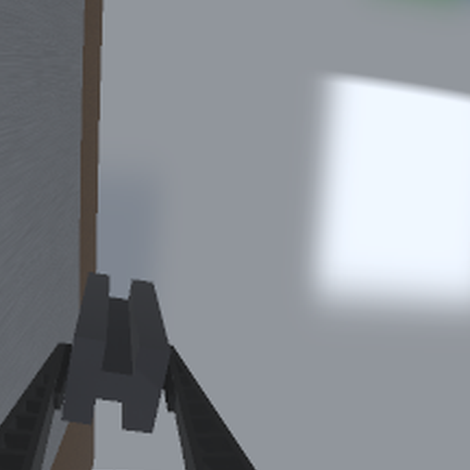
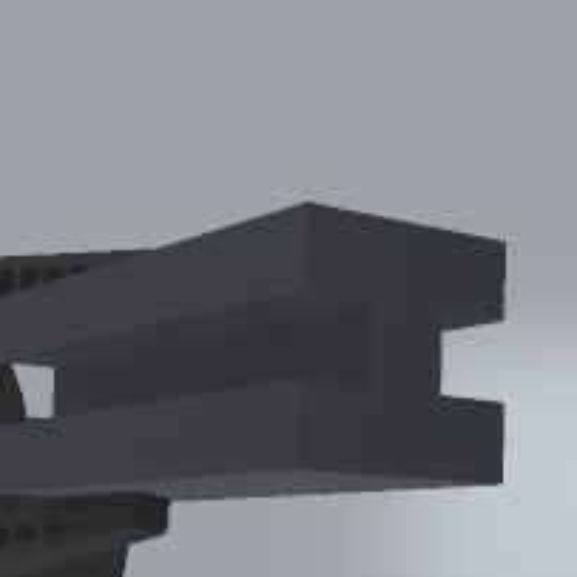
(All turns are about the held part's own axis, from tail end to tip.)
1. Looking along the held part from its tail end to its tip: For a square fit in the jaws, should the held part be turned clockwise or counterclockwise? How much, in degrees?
8.7° counterclockwise
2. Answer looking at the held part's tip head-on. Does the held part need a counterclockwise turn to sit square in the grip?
No
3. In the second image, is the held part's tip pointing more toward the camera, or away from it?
Toward
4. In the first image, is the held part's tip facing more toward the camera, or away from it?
Away
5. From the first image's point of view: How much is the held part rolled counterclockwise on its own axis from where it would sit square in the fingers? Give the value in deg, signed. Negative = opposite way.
-8.7
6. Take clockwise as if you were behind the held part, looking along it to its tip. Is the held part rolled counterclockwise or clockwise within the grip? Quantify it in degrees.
8.7° clockwise
